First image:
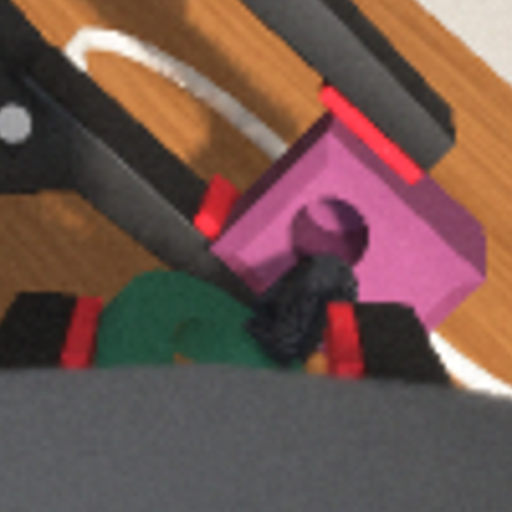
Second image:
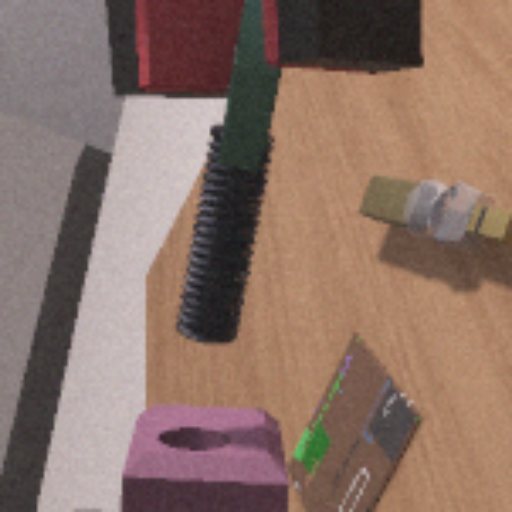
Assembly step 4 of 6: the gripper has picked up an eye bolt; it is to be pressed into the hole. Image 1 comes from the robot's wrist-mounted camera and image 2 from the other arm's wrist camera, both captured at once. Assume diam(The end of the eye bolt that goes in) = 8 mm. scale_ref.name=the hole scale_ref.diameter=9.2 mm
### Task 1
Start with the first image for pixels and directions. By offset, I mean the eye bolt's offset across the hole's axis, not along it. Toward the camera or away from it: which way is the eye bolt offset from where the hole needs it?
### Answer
Away
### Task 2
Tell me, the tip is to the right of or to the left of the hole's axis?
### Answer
Right
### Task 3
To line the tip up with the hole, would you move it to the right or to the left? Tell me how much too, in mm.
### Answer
Left, 1 mm
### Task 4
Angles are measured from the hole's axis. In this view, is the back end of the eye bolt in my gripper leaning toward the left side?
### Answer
Yes
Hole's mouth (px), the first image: (328, 236)
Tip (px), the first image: (324, 287)
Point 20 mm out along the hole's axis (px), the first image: (312, 289)
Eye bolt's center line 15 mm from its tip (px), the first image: (280, 330)
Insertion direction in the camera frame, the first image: [0.16, -0.04, 0.99]
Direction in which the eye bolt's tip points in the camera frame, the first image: [0.35, -0.04, 0.94]
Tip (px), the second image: (206, 333)
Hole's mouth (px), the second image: (194, 438)
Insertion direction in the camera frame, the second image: [-0.04, 0.99, 0.14]
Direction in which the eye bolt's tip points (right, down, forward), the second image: [-0.16, 0.94, 0.28]
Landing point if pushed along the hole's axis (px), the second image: (201, 434)
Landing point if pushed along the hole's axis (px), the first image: (334, 252)
